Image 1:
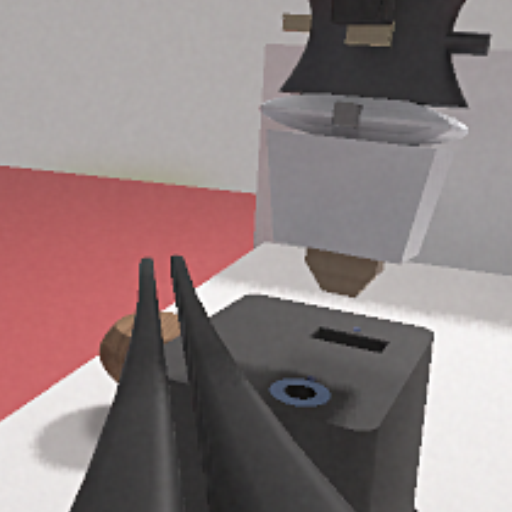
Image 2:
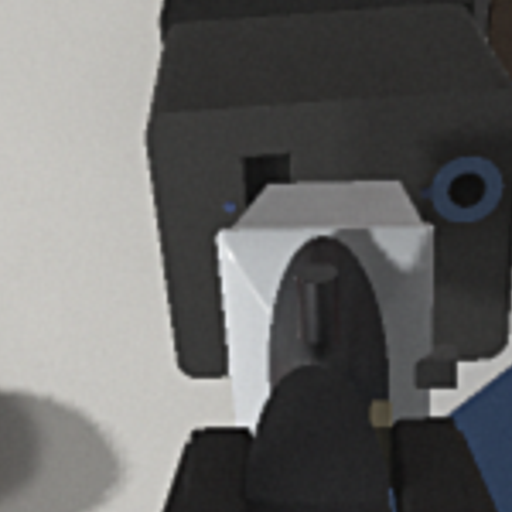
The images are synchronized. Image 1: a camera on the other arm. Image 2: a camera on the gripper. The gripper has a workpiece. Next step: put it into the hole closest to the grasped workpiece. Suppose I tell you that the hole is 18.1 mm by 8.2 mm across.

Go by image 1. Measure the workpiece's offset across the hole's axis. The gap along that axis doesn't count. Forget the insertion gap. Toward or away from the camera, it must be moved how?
Away from the camera
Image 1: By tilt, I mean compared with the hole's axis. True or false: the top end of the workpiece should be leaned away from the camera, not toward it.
False
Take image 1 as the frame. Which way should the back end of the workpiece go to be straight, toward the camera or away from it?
Toward the camera, by 5°.
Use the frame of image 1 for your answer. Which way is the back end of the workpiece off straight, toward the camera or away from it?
Away from the camera, by 5°.
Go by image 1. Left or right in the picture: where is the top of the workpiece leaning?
Right
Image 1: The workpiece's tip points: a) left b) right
a
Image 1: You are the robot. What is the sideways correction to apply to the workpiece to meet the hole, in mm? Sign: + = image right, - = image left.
+3.1 mm
